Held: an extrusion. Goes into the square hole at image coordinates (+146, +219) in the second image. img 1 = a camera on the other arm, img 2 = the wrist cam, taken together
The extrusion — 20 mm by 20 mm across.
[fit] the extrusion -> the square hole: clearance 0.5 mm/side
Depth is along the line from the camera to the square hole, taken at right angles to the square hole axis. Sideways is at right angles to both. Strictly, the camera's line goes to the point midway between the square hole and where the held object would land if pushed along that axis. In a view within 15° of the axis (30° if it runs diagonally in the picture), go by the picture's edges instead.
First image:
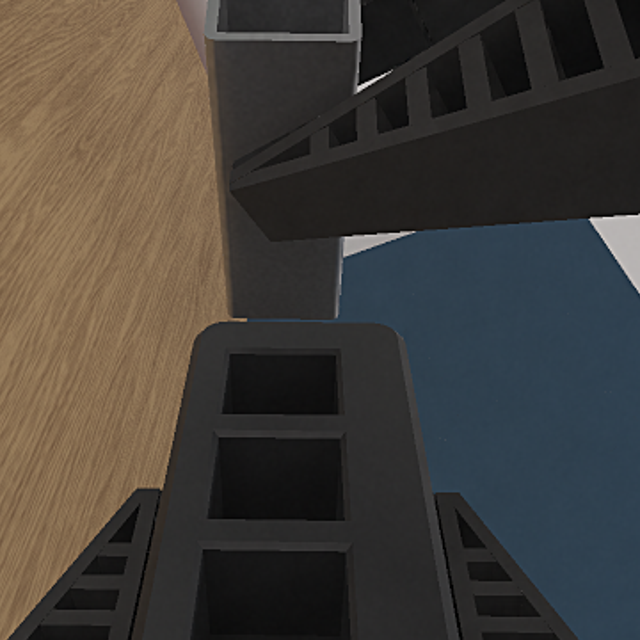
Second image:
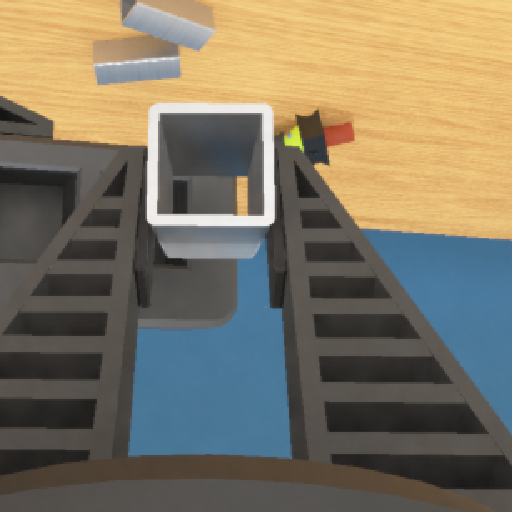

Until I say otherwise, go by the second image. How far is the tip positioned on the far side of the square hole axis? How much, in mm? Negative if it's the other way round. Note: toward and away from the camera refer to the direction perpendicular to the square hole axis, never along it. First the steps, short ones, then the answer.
The second image: tip at (210, 213), square hole at (146, 219)
The first image: tip at (283, 278), square hole at (281, 379)
Let g be the gap along the axis, d the offset away from the second image's camera, and s the offset downward in the second image
s ≈ 5.4 mm
In the second image it looks 13.1 mm out along the axis: 0.29 g + 0.95 d - 0.05 s = 13.1
In the first image it looks 18.6 mm out along the axis: 0.84 g + 0.48 d + 0.25 s = 18.6
Solving: g = 15.1 mm, d = 9.5 mm
Answer: 9.5
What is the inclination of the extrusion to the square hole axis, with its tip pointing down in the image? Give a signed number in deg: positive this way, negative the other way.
9
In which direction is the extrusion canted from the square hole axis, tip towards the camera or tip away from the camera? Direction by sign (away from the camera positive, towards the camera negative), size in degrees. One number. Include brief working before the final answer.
Tip at (210, 213)
50 mm back along its center line: (210, 165)
If it were straight, that would be at (311, 166)
The difference has a component of 81.4 px towards the camera
At about 5.51 px/mm, that's 81.4 / 5.51 = 14.8 mm
Its rear end leans asin(14.8 / 50) = 17° that way, so its tip points away from the camera
Answer: 17
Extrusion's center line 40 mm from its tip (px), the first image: (284, 76)
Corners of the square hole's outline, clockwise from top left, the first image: (229, 349), (336, 351), (339, 412), (221, 410)
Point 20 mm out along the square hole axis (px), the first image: (281, 280)
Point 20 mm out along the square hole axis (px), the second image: (170, 206)
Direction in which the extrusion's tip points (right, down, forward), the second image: [0.02, 0.26, 0.96]
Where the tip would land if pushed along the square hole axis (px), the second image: (189, 222)
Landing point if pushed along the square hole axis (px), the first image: (283, 349)
